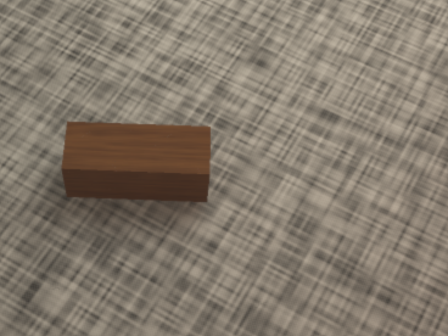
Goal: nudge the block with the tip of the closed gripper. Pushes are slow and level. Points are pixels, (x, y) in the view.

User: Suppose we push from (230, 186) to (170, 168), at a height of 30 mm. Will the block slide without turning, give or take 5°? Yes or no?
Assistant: Yes
